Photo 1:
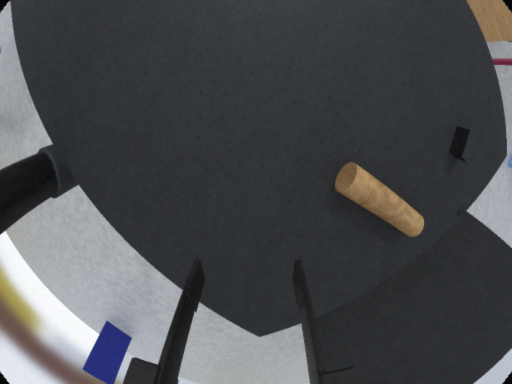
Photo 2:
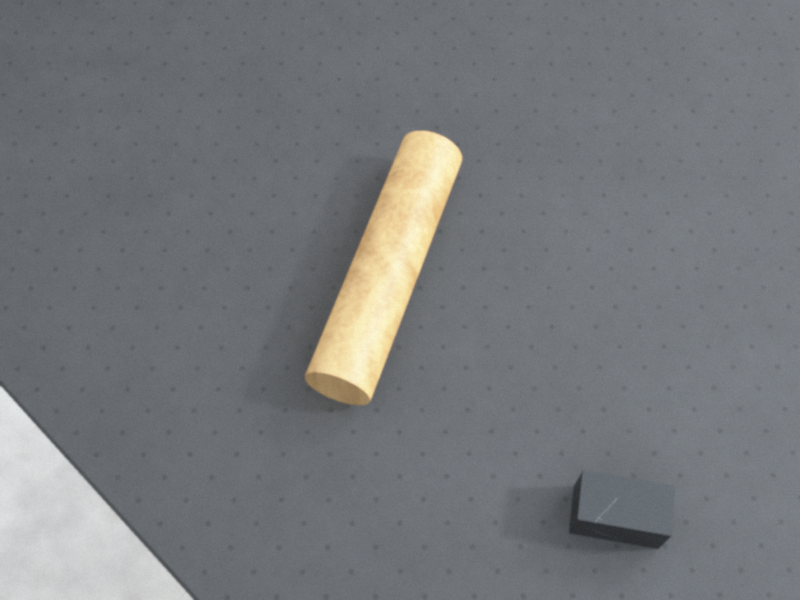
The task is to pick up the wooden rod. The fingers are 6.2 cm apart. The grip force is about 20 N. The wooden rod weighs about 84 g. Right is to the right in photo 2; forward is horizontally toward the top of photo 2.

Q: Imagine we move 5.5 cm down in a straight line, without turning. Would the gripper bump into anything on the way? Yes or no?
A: No
